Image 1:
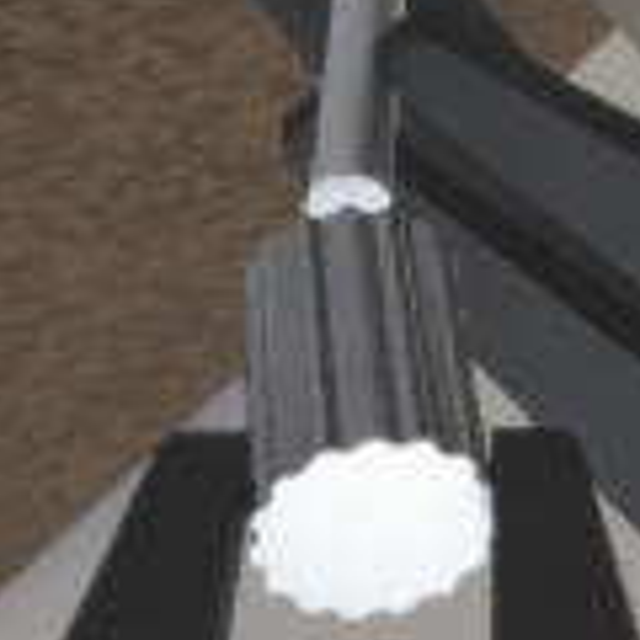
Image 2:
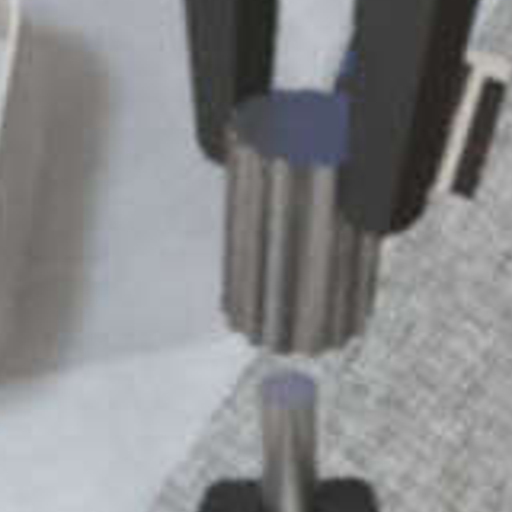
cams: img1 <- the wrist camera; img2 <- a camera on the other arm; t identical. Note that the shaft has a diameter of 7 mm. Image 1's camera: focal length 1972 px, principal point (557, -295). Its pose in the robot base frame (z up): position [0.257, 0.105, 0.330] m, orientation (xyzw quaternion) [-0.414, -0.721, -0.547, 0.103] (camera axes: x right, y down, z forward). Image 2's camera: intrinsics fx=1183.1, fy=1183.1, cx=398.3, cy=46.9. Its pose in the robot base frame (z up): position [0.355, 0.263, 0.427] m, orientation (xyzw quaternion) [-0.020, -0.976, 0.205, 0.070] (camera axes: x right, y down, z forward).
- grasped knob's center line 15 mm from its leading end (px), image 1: (365, 435)
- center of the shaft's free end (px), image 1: (348, 207)

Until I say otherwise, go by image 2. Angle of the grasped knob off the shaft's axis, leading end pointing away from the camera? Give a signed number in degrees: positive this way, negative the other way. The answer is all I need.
7
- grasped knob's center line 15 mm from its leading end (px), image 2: (305, 193)
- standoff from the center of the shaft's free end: 11 mm
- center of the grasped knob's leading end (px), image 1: (349, 286)

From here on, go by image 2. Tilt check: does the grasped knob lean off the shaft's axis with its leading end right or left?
left

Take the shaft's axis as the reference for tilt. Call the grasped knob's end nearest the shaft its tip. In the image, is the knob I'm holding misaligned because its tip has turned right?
No
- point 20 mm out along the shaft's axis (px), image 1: (330, 386)
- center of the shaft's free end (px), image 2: (287, 388)
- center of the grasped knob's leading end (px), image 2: (297, 306)
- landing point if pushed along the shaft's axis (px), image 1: (357, 197)
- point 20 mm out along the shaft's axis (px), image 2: (283, 232)

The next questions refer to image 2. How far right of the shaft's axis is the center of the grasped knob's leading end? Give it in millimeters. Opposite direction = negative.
1

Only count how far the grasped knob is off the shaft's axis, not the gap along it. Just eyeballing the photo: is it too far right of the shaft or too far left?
It's too far right.
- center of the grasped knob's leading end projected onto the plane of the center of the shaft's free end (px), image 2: (299, 387)

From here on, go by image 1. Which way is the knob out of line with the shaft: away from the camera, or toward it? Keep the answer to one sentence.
It is out of line toward the camera.

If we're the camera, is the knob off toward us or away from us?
toward us
